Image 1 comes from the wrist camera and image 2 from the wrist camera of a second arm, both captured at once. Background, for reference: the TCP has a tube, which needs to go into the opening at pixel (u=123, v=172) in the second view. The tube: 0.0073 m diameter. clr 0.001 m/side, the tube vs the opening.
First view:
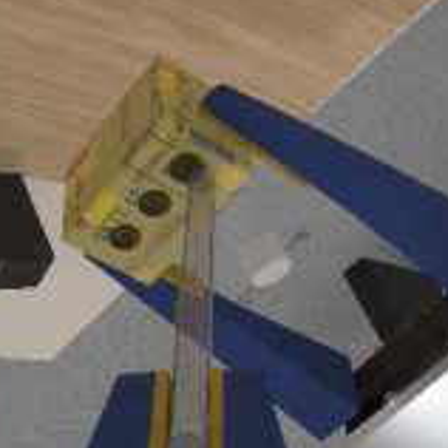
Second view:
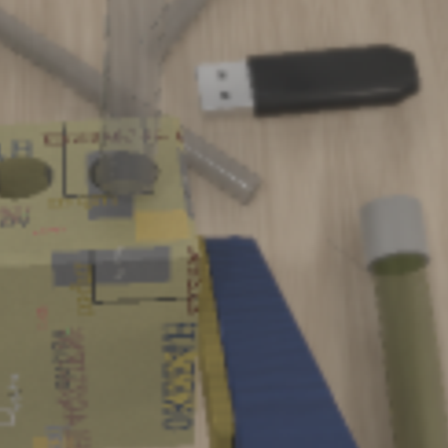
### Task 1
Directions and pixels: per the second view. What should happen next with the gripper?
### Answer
Tilt the tube's back end 5° to the left and 11° toward the viewer, pivoting on its leading end. Move the tube 5.1 mm away from the viewer. Then guide it straight in.
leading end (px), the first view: (202, 181)
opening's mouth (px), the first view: (186, 168)
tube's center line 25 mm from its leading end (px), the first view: (199, 225)
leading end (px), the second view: (126, 183)
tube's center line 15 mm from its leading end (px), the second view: (132, 73)
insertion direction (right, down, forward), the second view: [0.05, 0.76, 0.65]
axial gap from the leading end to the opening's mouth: 2.1 mm
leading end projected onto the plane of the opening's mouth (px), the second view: (126, 196)
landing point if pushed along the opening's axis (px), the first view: (202, 177)
